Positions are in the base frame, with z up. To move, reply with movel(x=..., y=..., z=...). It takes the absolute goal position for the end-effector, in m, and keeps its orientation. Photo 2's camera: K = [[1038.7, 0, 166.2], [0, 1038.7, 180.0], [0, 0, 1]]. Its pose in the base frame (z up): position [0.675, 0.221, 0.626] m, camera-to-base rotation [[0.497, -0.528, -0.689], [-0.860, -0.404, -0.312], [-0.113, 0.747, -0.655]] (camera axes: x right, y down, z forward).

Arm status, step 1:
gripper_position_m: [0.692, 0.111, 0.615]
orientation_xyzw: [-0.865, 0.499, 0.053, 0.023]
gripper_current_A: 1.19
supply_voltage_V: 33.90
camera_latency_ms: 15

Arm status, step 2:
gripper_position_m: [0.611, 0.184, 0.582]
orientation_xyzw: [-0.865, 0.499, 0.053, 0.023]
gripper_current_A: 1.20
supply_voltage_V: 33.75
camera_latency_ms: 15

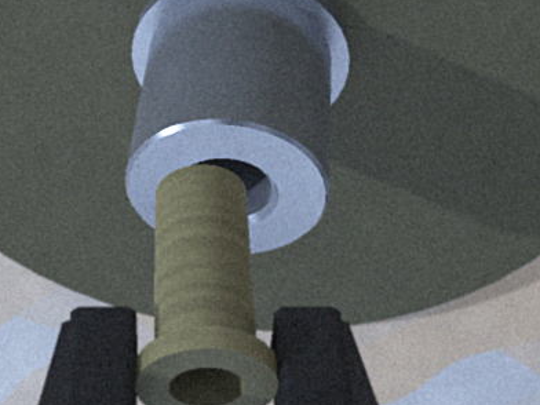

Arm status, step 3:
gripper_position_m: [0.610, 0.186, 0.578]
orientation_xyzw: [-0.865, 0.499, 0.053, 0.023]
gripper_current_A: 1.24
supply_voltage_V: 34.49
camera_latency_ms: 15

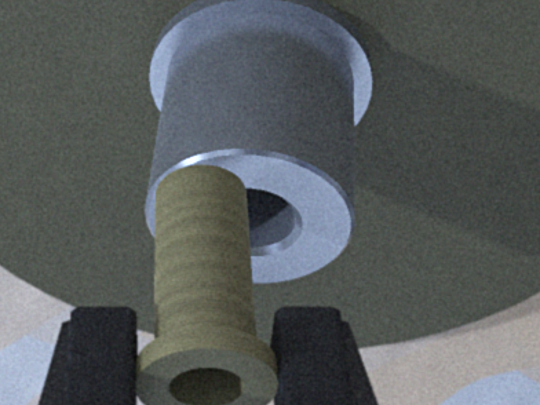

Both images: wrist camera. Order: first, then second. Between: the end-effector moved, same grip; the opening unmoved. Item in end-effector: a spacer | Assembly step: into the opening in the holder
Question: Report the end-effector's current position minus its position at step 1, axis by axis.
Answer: [-0.082, 0.075, -0.037]
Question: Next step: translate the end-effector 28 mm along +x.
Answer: movel(x=0.638, y=0.186, z=0.578)
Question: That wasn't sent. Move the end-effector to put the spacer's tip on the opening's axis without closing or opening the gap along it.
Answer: movel(x=0.605, y=0.178, z=0.578)
